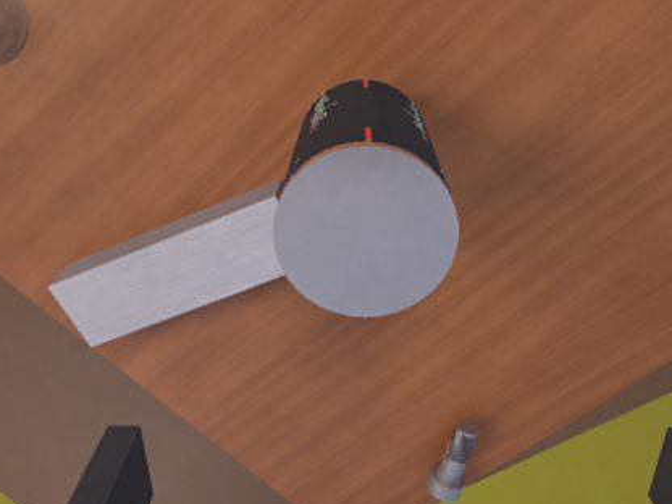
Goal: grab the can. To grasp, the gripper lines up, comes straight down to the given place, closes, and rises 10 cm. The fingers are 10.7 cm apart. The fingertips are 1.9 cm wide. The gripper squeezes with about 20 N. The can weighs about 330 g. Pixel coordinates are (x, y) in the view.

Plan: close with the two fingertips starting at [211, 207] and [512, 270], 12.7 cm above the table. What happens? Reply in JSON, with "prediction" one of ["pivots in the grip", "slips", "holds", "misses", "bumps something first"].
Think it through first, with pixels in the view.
Way in: clear.
Between the pads: nothing. They close 0.5 cm short of it.
Answer: {"prediction": "misses"}
